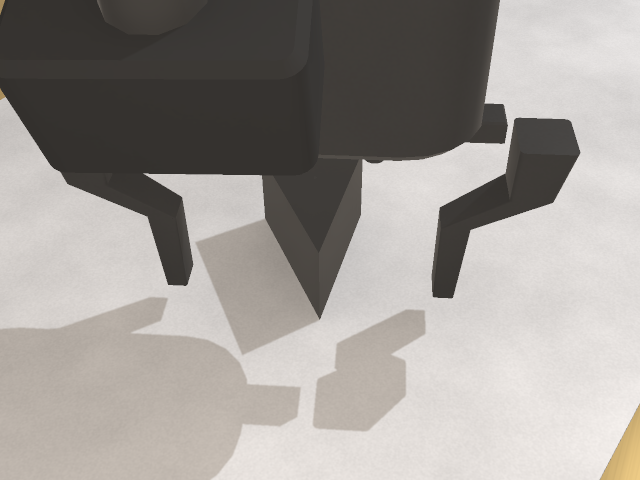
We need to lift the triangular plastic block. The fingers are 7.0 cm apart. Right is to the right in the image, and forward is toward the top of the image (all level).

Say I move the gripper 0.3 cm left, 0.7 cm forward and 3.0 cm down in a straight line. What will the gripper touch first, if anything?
The table
